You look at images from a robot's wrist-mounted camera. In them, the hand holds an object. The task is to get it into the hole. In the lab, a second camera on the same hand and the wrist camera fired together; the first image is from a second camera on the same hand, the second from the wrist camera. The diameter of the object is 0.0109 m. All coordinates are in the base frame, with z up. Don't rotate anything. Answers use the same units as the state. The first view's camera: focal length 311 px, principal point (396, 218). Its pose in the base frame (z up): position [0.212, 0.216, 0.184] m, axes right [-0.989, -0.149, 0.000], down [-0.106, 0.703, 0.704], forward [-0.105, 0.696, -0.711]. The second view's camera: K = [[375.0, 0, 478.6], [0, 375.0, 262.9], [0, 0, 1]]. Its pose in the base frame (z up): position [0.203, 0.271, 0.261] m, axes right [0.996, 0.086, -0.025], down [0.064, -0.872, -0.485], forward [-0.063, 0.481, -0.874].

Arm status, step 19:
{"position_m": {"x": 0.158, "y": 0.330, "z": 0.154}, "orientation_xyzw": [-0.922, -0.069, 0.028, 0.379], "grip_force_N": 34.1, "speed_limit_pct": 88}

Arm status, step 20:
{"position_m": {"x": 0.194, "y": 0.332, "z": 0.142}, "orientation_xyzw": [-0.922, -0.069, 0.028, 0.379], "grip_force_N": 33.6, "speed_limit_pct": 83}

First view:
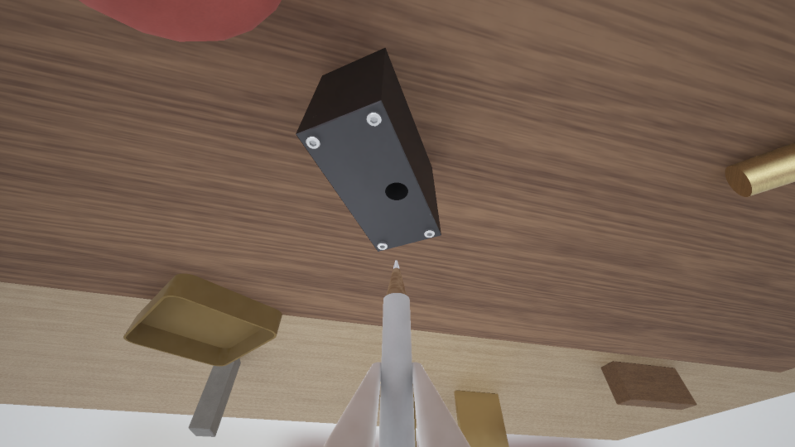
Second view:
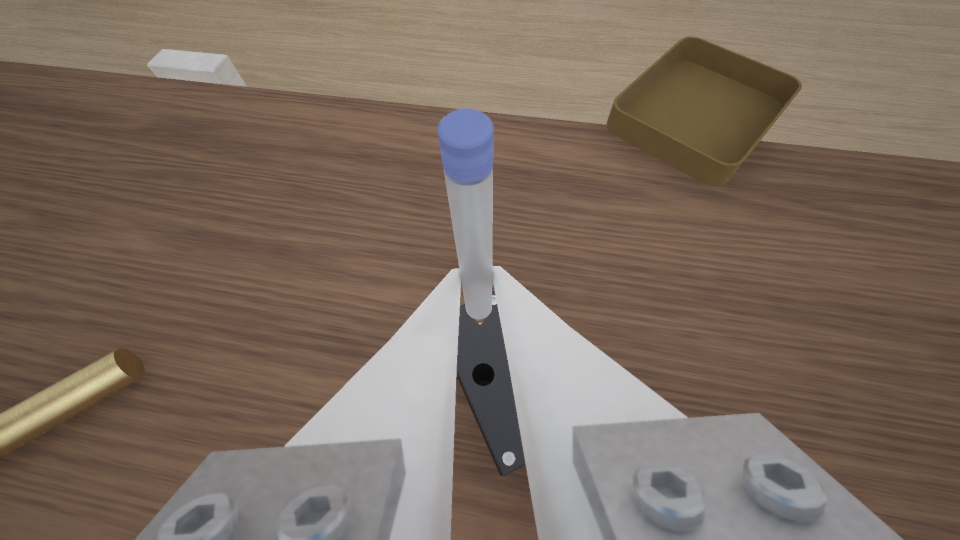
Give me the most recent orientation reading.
[-0.922, -0.069, 0.028, 0.379]
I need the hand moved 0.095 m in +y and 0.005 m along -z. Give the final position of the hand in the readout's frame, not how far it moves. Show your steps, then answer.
Now at {"x": 0.194, "y": 0.332, "z": 0.142}
Move by {"x": 0.000, "y": 0.095, "z": -0.005}
x: 0.194 + 0.000 = 0.194
y: 0.332 + 0.095 = 0.427
z: 0.142 - 0.005 = 0.137
Final answer: {"x": 0.194, "y": 0.427, "z": 0.137}
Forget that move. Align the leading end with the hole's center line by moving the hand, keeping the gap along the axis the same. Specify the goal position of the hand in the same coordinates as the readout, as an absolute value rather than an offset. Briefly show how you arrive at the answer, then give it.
Now at {"x": 0.194, "y": 0.332, "z": 0.142}
Move by {"x": 0.002, "y": -0.016, "z": 0.000}
x: 0.194 + 0.002 = 0.196
y: 0.332 - 0.016 = 0.316
z: 0.142 + 0.000 = 0.142
Final answer: {"x": 0.196, "y": 0.316, "z": 0.142}
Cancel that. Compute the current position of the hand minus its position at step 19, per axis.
{"x": 0.036, "y": 0.002, "z": -0.012}
